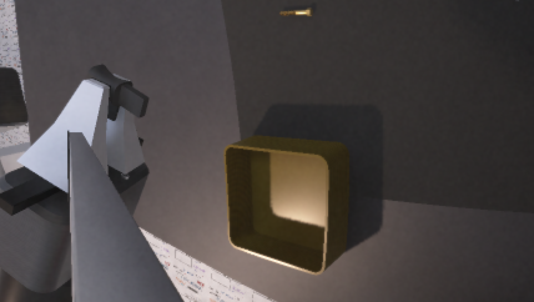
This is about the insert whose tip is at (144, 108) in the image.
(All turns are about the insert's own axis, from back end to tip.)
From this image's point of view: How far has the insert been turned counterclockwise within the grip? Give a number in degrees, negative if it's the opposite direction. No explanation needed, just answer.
+11

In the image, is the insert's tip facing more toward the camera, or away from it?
toward

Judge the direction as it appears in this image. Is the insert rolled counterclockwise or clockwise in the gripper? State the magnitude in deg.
11° counterclockwise
